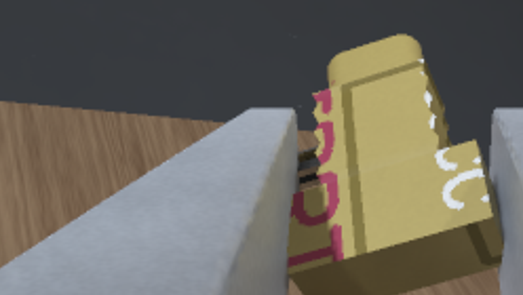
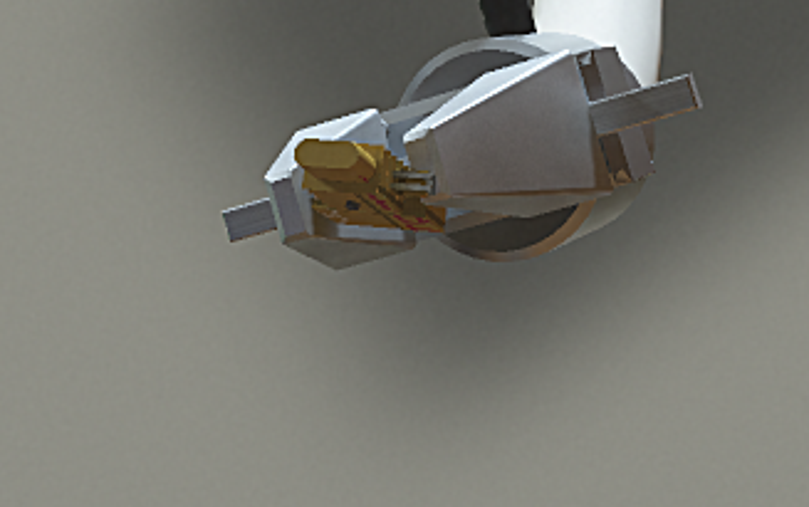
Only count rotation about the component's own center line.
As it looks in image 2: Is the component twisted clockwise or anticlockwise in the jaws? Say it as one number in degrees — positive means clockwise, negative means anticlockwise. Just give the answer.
+18.3
